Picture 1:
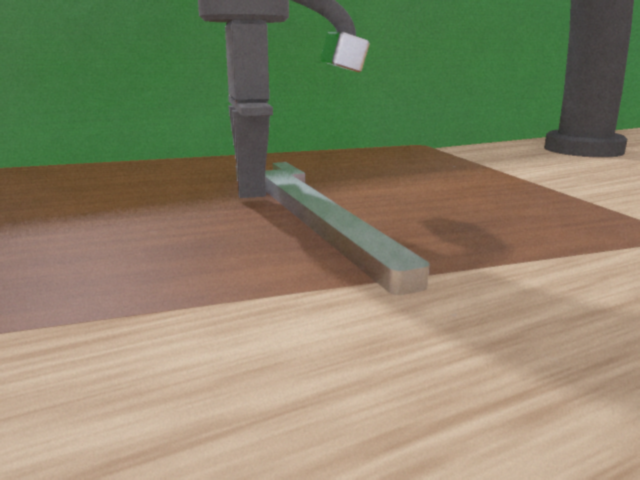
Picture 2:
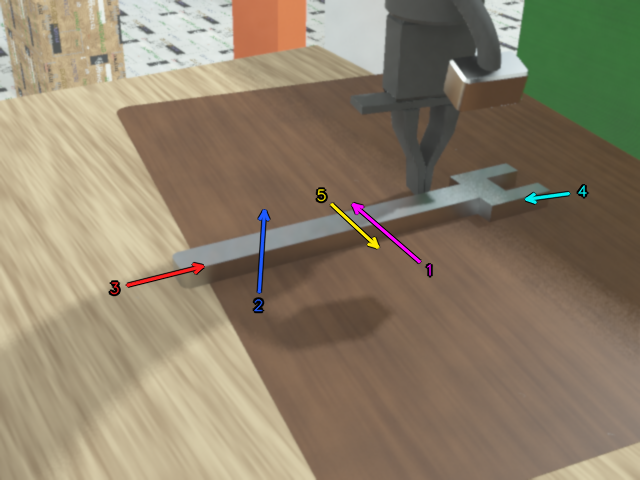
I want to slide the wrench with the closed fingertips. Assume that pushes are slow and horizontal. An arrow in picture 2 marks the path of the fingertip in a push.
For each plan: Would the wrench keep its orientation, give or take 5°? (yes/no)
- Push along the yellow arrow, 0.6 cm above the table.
no
